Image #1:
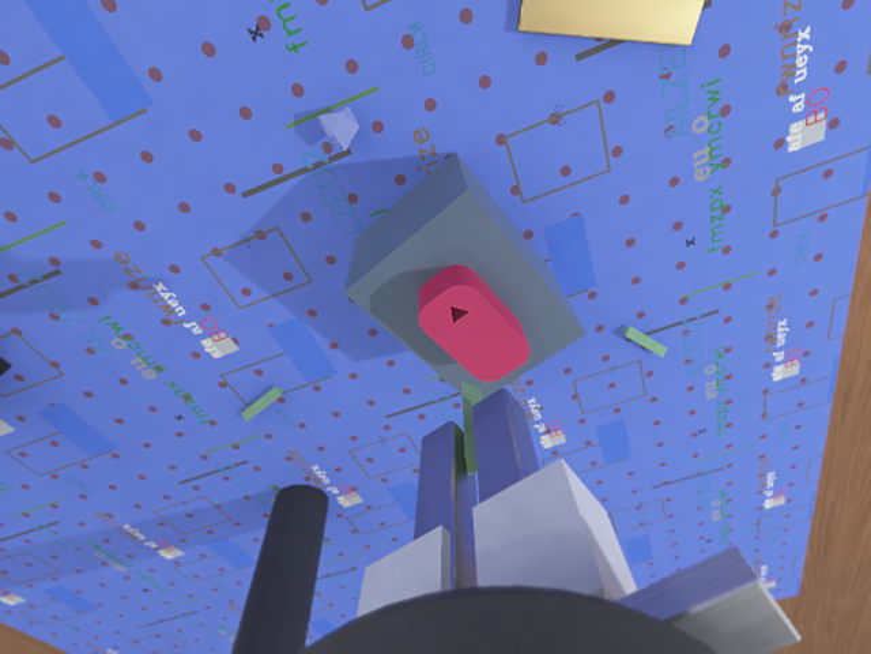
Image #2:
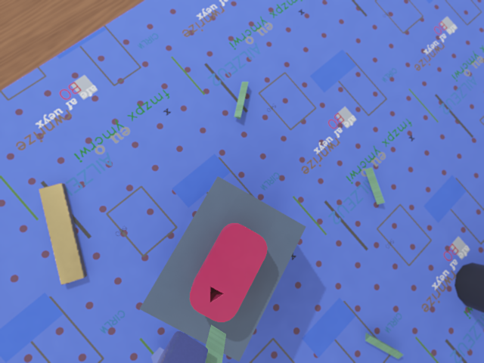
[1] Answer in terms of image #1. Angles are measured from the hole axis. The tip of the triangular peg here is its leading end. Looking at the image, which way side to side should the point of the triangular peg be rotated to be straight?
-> Left
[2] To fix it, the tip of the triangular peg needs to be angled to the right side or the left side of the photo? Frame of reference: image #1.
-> It needs to be angled to the left side.
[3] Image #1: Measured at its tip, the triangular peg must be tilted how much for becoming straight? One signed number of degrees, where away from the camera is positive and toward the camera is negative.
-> -10°
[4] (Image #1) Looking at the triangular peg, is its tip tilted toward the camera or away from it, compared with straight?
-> away
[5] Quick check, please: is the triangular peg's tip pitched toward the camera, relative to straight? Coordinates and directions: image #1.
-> No
